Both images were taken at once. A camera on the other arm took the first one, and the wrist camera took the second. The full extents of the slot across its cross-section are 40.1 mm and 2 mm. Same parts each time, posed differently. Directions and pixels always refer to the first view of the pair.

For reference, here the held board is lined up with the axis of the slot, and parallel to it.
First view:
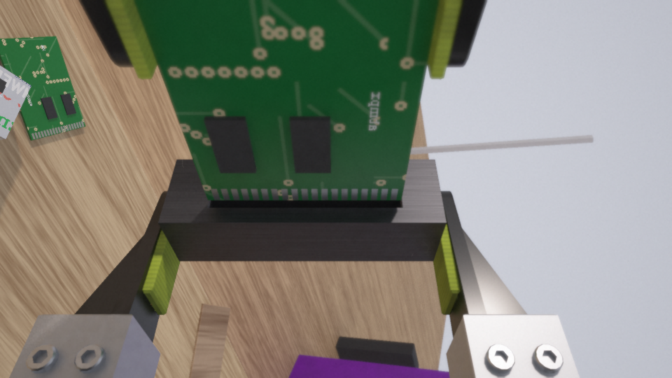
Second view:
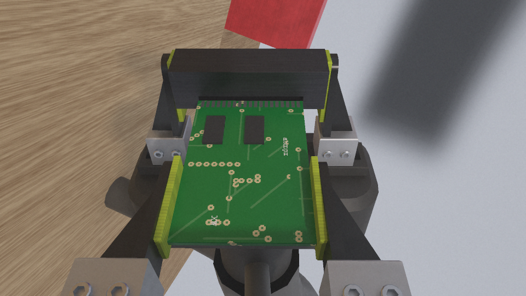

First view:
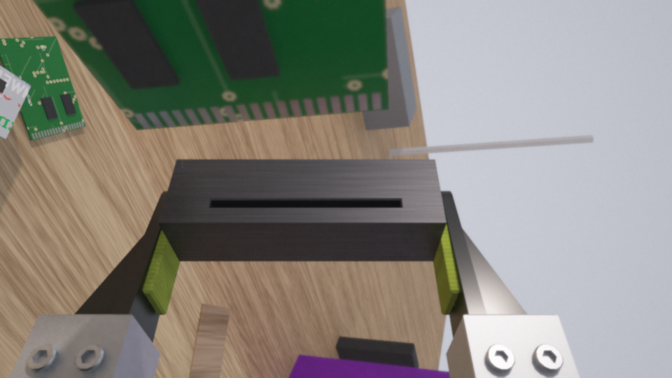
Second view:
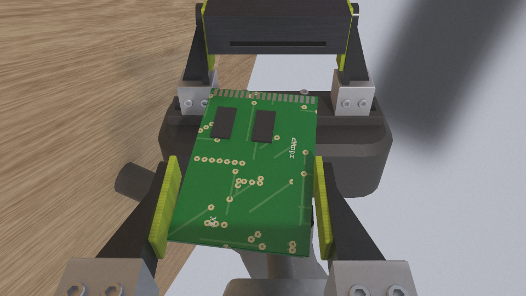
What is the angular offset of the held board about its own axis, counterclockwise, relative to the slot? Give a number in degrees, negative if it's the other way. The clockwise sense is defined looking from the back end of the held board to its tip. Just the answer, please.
-0.1
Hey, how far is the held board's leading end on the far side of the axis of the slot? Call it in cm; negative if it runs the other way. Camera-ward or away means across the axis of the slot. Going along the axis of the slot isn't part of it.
-0.3
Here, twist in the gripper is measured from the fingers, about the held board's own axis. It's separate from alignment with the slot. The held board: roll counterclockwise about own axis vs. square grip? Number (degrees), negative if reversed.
+0.5
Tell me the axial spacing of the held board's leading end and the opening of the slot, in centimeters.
2.8 cm

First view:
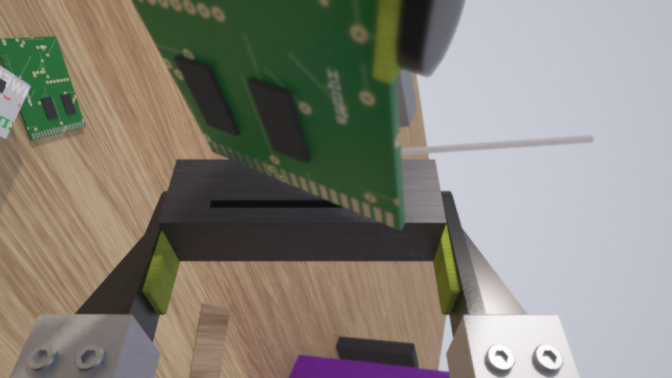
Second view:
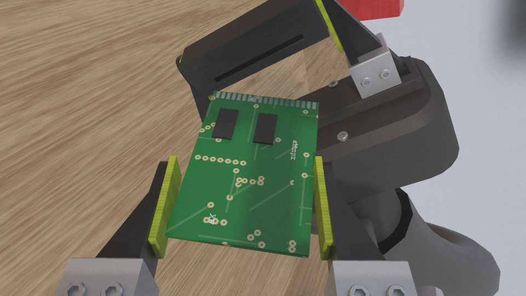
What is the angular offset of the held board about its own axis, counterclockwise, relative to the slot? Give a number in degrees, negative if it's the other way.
-32.0
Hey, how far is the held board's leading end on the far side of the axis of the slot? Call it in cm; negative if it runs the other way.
-0.7
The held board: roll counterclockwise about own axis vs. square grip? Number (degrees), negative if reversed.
-1.7
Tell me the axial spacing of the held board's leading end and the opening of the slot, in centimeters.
1.6 cm

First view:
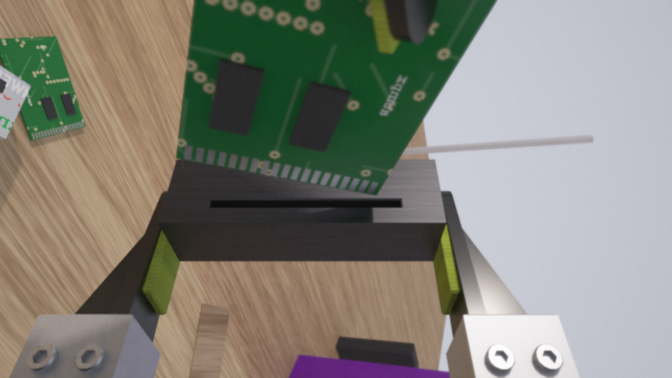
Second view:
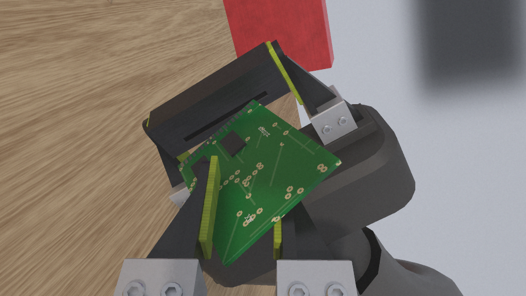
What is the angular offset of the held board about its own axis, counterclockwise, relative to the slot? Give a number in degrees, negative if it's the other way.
+2.6
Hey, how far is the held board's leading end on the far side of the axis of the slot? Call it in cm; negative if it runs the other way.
+0.1
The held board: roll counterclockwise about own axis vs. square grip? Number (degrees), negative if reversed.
+35.7
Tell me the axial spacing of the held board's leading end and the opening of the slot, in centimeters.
0.8 cm

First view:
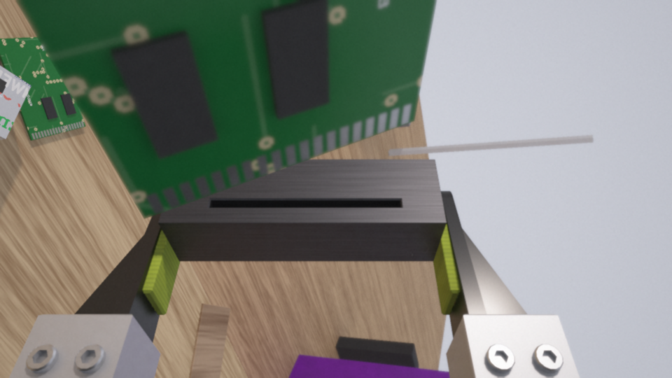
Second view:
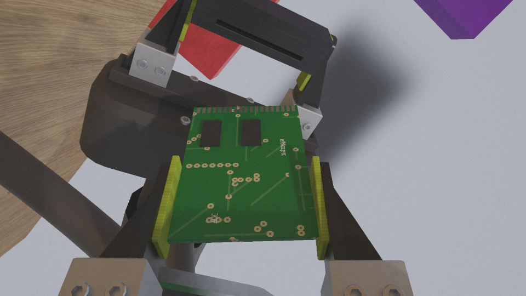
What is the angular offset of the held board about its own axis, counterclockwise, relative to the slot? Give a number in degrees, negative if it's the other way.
+26.3
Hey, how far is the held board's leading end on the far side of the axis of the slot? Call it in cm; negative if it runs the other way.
-1.5
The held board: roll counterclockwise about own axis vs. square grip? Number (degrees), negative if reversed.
+0.1
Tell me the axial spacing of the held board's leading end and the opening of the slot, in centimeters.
3.0 cm
